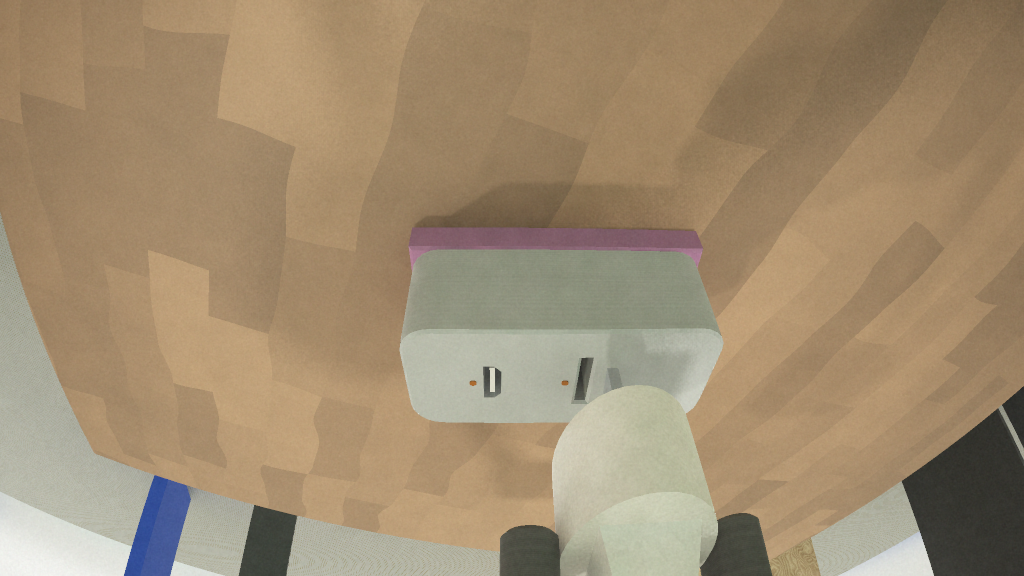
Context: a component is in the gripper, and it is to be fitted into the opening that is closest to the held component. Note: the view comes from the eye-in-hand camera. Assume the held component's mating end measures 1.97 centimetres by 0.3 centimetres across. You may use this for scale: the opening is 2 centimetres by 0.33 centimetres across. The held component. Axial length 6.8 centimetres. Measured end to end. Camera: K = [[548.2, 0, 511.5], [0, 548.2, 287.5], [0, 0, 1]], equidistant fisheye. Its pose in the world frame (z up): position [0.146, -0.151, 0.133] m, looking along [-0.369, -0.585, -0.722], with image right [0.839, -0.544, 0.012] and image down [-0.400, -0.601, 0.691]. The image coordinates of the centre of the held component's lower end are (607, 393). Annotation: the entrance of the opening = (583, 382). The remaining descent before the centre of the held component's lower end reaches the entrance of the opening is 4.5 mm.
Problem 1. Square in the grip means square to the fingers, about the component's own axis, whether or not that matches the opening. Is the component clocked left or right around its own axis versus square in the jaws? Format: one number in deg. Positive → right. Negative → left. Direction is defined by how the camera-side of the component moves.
0.0

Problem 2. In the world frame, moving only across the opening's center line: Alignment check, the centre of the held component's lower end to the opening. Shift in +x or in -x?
-x

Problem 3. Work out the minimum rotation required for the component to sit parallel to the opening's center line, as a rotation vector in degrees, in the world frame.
[9, -5, 0]
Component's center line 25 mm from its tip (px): (620, 465)

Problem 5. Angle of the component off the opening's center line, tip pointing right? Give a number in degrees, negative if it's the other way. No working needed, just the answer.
-1.3

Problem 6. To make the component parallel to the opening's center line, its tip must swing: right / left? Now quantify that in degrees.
1.3° right

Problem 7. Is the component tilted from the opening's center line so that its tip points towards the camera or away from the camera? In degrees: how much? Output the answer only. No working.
10.0° away

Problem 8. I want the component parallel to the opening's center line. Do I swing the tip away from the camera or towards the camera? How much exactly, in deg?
10.0° towards
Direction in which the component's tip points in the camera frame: [0.00, -0.55, 0.83]
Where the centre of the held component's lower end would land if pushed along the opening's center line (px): (605, 380)

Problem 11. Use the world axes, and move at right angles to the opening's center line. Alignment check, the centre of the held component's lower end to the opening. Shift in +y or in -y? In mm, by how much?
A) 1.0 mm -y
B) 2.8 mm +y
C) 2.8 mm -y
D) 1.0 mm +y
B
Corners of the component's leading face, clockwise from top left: (607, 368), (617, 368), (608, 416), (598, 416)

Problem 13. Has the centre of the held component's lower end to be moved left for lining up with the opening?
Yes

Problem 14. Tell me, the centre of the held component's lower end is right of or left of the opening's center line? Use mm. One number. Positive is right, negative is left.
+6.2

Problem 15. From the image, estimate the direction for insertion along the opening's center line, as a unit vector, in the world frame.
[0.00, 0.00, -1.00]
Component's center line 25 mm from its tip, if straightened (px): (619, 474)
